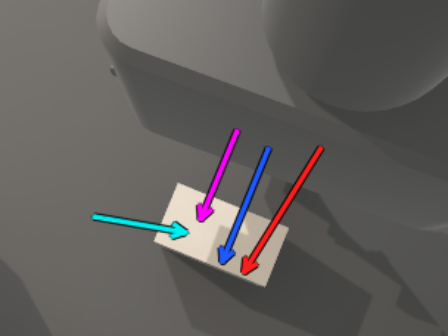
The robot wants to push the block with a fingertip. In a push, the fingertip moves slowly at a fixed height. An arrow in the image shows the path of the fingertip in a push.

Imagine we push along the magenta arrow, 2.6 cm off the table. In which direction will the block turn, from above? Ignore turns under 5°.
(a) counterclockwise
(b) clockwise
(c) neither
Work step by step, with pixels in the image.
The push goes from (236, 131) to (200, 218).
In the image, it goes mostly down.
The center of mass is at (220, 237).
The push's line passes left of the center of mass.
Pushing down, left of the center of mass, turns it counterclockwise.
Answer: a
